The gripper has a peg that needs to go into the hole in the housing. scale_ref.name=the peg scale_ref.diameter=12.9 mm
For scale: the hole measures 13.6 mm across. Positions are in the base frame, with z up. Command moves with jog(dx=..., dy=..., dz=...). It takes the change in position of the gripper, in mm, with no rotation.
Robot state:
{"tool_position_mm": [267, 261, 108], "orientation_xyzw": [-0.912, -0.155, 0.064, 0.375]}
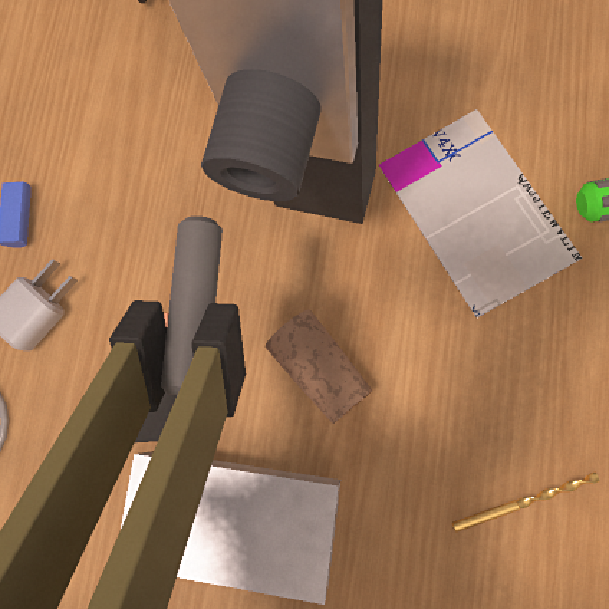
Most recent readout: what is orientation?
[-0.912, -0.155, 0.064, 0.375]
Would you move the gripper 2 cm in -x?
jog(dx=-20, dy=0, dz=0)
